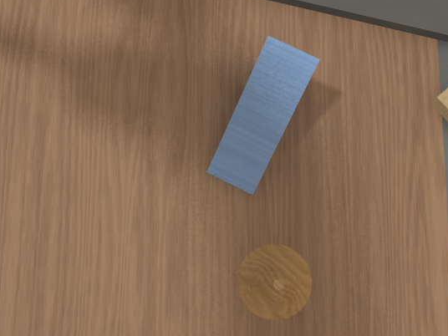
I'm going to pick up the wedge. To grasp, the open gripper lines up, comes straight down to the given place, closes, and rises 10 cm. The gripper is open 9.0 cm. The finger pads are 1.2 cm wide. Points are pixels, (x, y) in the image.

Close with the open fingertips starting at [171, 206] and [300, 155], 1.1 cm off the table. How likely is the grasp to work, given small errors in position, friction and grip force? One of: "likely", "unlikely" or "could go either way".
unlikely
